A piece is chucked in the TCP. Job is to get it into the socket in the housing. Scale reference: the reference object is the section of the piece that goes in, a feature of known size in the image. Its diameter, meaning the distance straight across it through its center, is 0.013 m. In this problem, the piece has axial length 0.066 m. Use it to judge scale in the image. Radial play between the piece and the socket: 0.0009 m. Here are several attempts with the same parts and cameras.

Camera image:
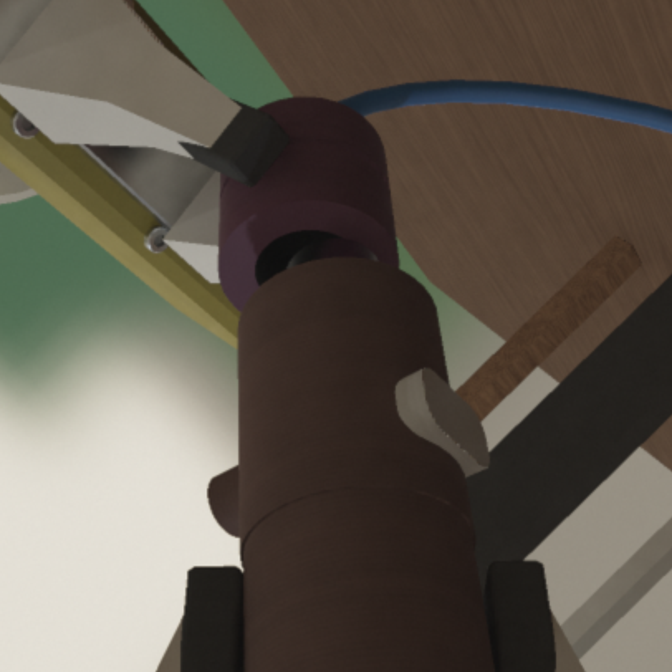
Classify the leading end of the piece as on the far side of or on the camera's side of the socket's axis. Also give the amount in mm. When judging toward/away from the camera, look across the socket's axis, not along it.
0 mm
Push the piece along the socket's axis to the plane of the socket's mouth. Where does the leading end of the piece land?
(333, 270)
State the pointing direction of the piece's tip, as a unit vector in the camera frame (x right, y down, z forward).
[-0.07, -0.77, 0.64]

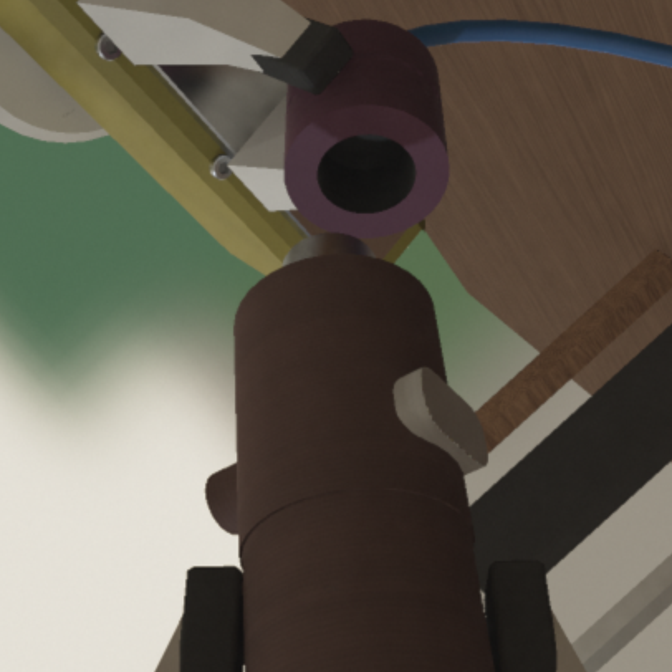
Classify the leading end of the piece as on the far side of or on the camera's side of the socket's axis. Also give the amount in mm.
Camera's side, 2 mm
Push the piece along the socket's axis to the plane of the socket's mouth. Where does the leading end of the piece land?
(328, 168)
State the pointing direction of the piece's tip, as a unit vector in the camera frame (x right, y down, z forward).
[-0.08, -0.78, 0.62]

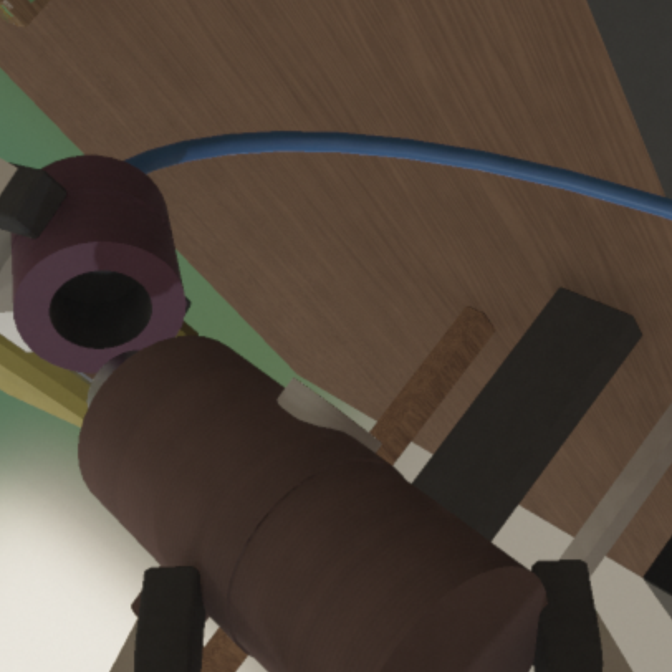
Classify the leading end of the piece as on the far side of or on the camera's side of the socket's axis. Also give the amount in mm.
Far side, 1 mm
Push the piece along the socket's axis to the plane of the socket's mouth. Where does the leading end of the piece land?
(118, 316)
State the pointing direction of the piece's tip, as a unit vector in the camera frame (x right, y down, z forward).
[-0.62, -0.42, 0.66]

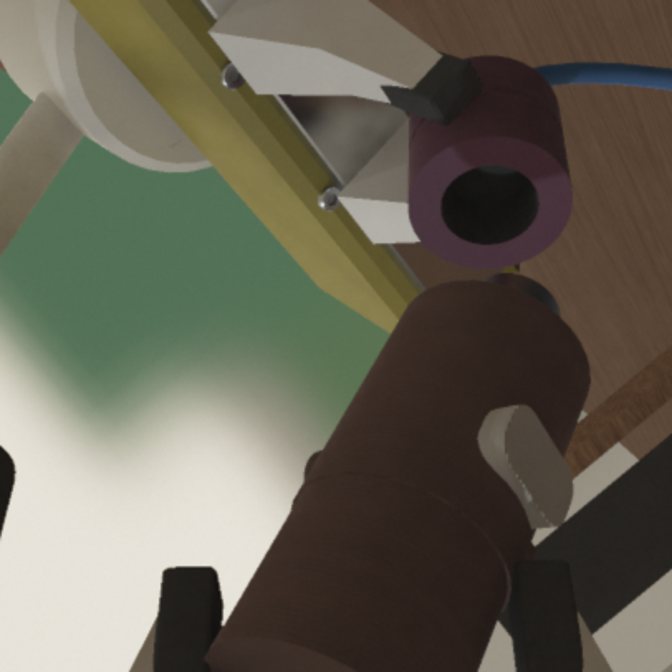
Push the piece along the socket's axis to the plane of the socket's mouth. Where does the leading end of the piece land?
(506, 206)
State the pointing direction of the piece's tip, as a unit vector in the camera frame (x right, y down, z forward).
[0.40, -0.66, 0.64]

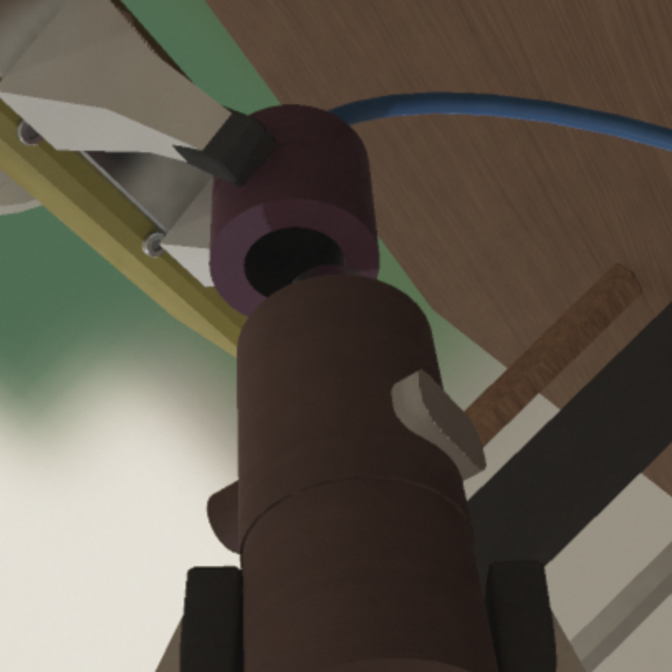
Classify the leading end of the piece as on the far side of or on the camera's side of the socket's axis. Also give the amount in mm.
Camera's side, 1 mm
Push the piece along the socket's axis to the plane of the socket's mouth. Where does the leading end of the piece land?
(327, 262)
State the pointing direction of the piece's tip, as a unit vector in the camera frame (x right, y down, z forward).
[-0.08, -0.69, 0.72]

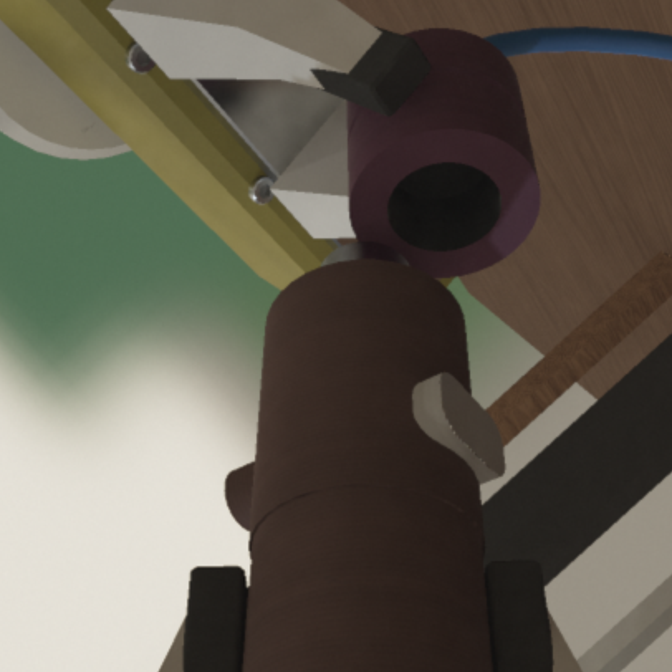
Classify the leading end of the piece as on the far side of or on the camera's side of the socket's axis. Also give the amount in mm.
Far side, 10 mm
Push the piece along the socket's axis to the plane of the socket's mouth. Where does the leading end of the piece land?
(364, 273)
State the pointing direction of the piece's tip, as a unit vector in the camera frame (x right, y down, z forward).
[0.01, -0.76, 0.65]

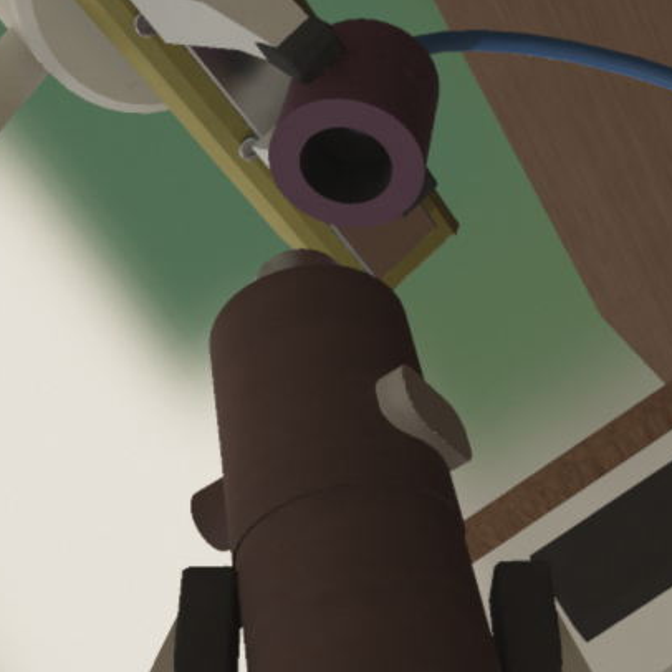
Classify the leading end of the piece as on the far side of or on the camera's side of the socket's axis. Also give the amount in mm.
Camera's side, 2 mm
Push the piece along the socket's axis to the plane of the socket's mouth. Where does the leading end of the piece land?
(334, 152)
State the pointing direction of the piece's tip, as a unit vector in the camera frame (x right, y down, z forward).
[-0.15, -0.74, 0.66]

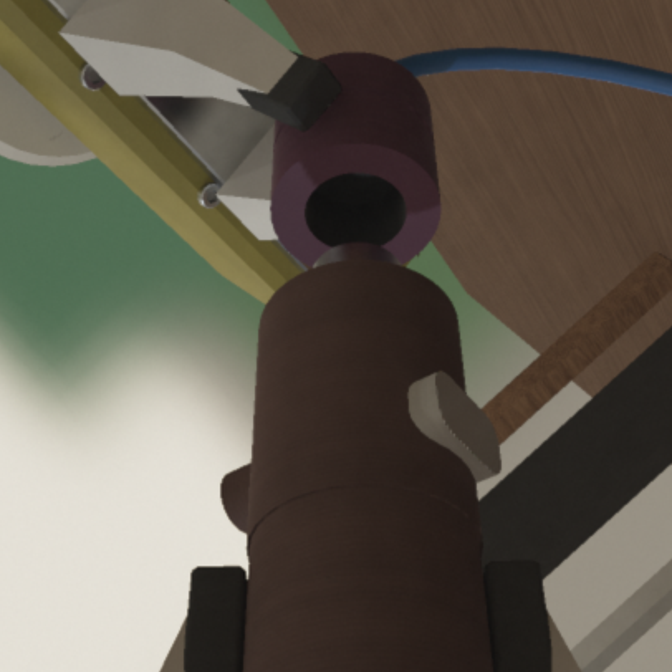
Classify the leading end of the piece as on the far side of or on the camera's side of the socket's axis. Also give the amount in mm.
0 mm
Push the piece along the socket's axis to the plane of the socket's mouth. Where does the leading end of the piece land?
(355, 213)
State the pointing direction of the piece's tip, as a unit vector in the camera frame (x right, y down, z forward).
[-0.01, -0.75, 0.66]
